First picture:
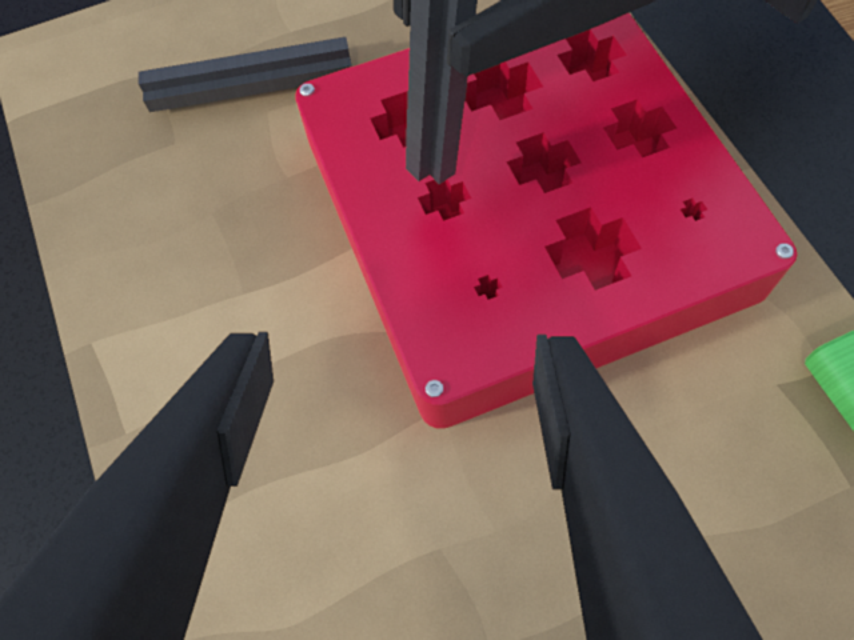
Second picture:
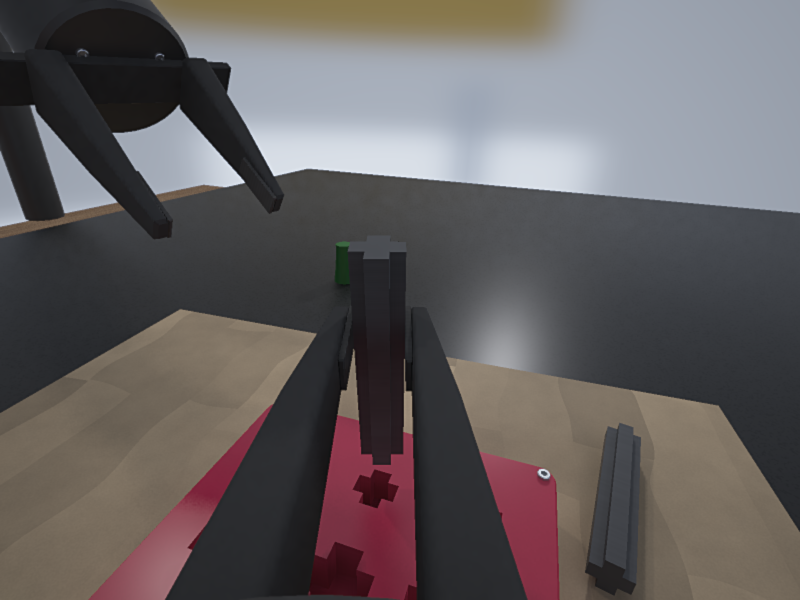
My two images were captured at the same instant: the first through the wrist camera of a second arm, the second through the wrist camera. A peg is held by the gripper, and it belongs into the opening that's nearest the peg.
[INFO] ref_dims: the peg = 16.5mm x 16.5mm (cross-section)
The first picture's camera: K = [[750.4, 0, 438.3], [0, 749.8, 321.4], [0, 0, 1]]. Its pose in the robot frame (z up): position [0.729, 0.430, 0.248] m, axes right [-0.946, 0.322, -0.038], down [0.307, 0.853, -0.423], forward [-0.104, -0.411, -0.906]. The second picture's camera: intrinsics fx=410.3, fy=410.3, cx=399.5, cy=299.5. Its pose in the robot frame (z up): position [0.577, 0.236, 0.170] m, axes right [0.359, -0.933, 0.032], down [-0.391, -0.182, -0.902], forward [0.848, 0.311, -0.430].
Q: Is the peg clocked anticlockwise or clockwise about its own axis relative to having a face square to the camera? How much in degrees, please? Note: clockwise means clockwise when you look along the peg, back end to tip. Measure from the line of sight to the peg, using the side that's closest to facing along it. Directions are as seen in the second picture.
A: clockwise, 4 degrees

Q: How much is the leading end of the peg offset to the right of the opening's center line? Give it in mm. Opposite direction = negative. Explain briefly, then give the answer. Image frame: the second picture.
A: Tip at [382, 447], opening at [375, 487]
Gap along the axis ≈ 19.9 mm
Pushed straight in, it lands at [381, 482]
Its miss has a component of 6.1 px to the right
Scale that way ≈ 2.4 px/mm
Offset = 6.1 / 2.4 = 2.5 mm
Answer: 2.5

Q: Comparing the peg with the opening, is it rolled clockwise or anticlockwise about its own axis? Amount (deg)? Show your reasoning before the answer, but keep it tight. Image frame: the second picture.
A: Across its tip, its midline runs from [361, 446] to [403, 447]
Matched to the opening, that would run from [363, 441] to [402, 452]
So it's rolled about 18° anticlockwise
Answer: anticlockwise, 18 degrees

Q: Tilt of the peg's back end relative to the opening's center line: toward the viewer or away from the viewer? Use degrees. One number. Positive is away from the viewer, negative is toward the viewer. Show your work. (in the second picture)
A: Tip at [382, 447]
50 mm back along its center line: [380, 348]
If it were straight, that would be at [384, 339]
The difference has a component of 8.2 px toward the viewer
At about 1.54 px/mm, that's 8.2 / 1.54 = 5.3 mm
Its back end leans asin(5.3 / 50) = 6° that way, so its tip points away from the viewer
Answer: -6

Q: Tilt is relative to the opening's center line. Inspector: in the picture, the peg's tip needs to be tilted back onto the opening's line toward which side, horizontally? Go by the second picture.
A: Left

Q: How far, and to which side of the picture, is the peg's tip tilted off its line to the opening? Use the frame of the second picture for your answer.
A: 2° to the right

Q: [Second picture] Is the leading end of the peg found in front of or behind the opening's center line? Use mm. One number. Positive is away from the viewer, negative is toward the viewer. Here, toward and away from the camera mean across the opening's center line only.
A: 2.7

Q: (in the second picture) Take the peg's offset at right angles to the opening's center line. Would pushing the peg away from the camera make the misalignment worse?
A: Yes
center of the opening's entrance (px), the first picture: [444, 197]
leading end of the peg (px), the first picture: [431, 163]
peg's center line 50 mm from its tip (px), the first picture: [441, 43]
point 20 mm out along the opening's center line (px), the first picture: [442, 163]
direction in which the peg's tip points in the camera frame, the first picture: [-0.06, 0.47, 0.88]
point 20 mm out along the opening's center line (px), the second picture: [376, 451]
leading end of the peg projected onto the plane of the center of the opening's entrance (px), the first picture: [434, 197]

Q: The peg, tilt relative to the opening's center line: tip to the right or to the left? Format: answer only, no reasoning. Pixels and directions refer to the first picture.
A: left

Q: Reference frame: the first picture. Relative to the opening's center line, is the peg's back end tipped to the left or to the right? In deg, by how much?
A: right, 6 degrees

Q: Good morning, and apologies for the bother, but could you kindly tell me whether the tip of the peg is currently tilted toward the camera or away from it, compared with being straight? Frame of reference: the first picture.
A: Toward

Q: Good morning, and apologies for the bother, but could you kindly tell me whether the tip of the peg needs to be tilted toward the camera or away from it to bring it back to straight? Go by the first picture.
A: Away
